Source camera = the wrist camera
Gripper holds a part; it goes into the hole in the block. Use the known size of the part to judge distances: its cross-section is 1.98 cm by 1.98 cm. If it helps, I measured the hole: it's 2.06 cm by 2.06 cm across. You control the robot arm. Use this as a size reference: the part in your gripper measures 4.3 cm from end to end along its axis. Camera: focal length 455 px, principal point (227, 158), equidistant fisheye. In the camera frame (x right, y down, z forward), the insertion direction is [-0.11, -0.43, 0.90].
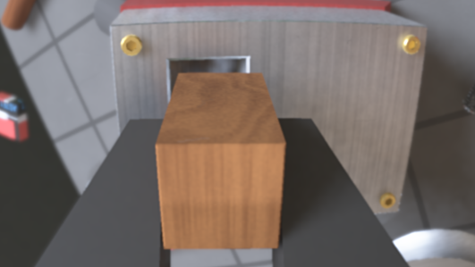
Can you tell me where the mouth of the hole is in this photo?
(208, 96)
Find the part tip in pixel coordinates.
(220, 111)
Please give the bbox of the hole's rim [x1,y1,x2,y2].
[168, 58, 246, 133]
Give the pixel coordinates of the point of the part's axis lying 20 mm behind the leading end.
(220, 144)
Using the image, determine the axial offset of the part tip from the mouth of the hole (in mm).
12.1
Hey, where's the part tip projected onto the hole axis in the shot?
(212, 111)
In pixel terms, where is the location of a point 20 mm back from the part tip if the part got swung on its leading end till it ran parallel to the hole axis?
(229, 144)
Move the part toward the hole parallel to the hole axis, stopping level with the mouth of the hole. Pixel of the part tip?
(216, 96)
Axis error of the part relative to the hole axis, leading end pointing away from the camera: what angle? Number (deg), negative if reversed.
1.2
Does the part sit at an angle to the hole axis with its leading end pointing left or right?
Right
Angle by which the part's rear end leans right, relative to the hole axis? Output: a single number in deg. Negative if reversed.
-5.1
